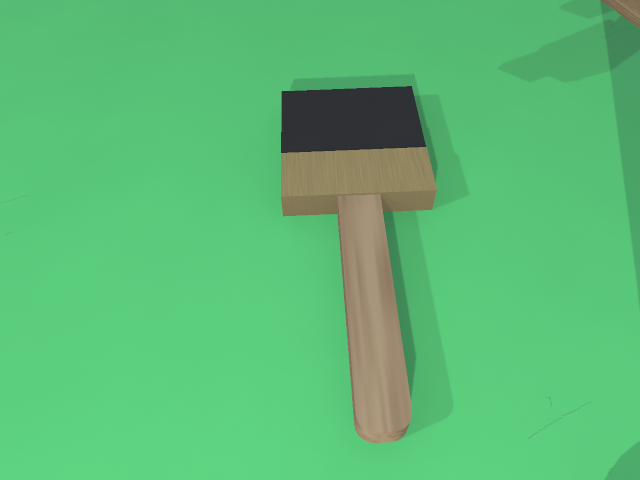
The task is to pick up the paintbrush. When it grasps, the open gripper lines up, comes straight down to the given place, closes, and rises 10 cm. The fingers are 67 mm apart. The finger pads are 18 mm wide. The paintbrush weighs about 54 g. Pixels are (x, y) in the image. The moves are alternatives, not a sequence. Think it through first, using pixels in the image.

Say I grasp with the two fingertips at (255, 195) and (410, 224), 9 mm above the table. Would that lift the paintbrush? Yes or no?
Way in: clear.
The fingers overlap it by 4 mm from their tips.
Width at the pads: 48 mm
Once gripped, the pads press on it about 15° from head-on.
Weight: about 54 g
Center of mass: (356, 189), 14 mm horizontally from the middle of where it's gripped
The pads can hold that.
Answer: Yes

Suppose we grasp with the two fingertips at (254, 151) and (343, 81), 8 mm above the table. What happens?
Way in: clear.
The fingers overlap it by 4 mm from their tips.
They meet a corner or a slope.
That's too steep for friction to hold.
Answer: It slips out as the fingers close.

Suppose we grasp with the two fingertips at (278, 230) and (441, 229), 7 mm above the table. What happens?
Way in: clear.
The fingers overlap it by 5 mm from their tips.
Width at the pads: 18 mm
Once gripped, the pads press on it head-on.
Weight: about 54 g
Center of mass: (356, 189), 23 mm horizontally from the middle of where it's gripped
The pads can hold that.
Answer: It's held firmly, and lifts cleanly.

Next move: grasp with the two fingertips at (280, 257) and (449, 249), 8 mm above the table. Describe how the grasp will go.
Way in: clear.
The fingers overlap it by 4 mm from their tips.
Width at the pads: 17 mm
Once gripped, the pads press on it head-on.
Weight: about 54 g
Center of mass: (356, 189), 34 mm horizontally from the middle of where it's gripped
The pads can hold that.
Answer: It's held firmly, and lifts cleanly.

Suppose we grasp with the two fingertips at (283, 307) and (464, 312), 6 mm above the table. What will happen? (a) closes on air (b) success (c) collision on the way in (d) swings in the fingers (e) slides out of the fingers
Way in: clear.
The fingers overlap it by 6 mm from their tips.
Width at the pads: 19 mm
Once gripped, the pads press on it head-on.
Weight: about 54 g
Center of mass: (356, 189), 60 mm horizontally from the middle of where it's gripped
The pads can hold that.
Answer: b
